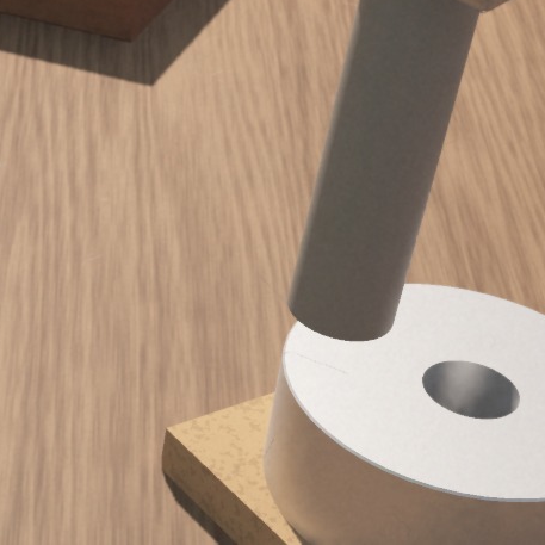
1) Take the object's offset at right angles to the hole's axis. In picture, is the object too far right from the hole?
No
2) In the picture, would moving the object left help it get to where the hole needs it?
No
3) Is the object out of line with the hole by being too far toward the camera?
Yes
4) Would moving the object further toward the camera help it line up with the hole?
No
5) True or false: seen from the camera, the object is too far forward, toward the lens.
True
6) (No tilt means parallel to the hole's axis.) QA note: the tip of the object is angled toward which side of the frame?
Left
